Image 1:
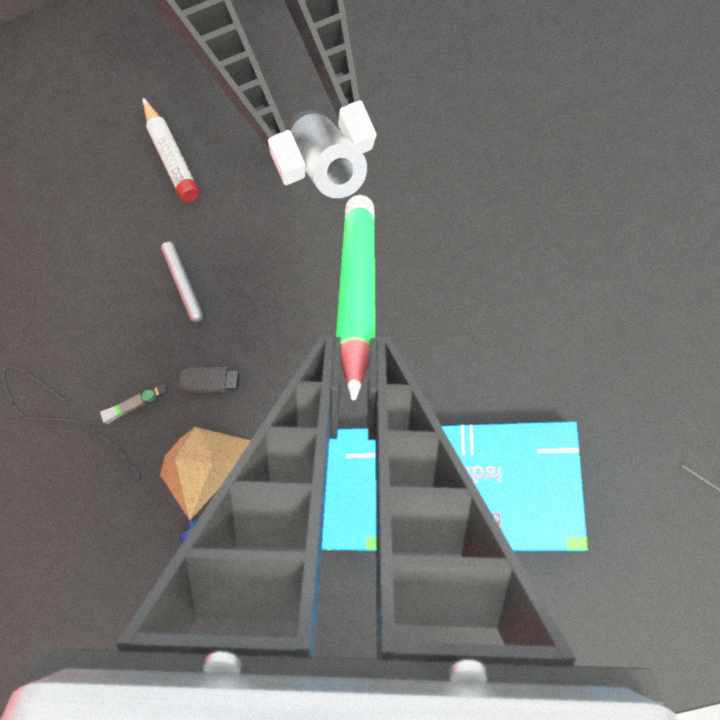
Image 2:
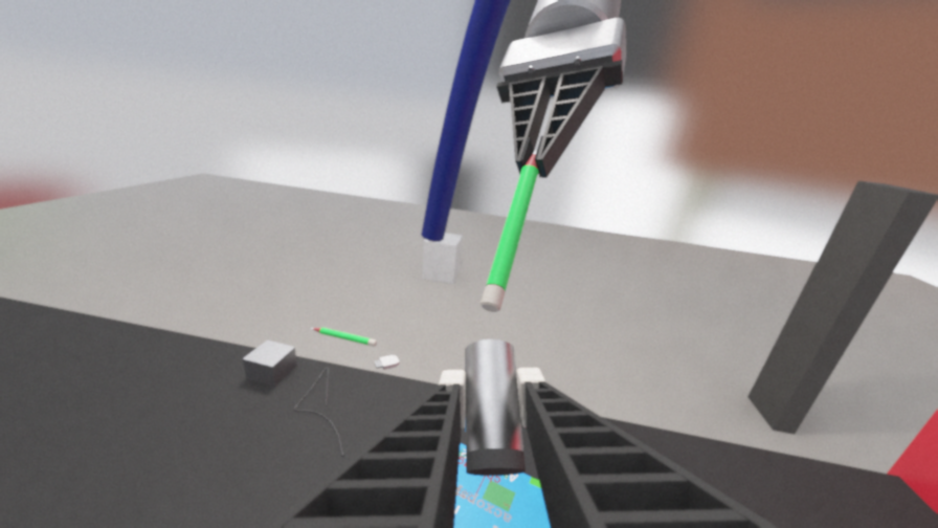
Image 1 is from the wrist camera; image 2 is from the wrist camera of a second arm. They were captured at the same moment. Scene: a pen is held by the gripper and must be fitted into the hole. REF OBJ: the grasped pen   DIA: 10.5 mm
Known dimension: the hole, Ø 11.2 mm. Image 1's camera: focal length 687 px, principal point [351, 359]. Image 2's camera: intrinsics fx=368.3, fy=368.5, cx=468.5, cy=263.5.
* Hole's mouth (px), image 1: [340, 171]
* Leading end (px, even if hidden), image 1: [359, 207]
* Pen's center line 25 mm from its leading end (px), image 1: [358, 236]
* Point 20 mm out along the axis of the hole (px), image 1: [355, 189]
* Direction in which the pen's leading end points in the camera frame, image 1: [0.02, -0.58, 0.82]
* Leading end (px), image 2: [489, 308]
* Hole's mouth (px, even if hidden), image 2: [489, 350]
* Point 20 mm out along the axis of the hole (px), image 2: [487, 310]
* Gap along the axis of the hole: 24.4 mm
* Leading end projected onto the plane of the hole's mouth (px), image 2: [492, 354]
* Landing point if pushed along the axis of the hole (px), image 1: [341, 184]
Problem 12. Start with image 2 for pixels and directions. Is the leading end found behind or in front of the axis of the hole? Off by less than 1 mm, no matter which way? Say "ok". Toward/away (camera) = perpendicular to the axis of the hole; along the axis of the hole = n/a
Behind
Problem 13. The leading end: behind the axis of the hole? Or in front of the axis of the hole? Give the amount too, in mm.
5.4 mm behind
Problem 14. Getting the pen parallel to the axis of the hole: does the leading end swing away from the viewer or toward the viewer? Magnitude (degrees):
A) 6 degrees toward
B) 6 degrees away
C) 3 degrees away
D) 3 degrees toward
A
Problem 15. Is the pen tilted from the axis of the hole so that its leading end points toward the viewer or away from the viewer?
Away
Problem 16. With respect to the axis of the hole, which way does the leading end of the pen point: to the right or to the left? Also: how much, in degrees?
18 degrees left
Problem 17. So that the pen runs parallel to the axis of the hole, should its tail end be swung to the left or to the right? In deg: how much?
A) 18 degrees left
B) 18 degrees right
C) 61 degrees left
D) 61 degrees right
A
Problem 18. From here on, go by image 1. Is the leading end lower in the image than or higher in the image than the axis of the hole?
Lower
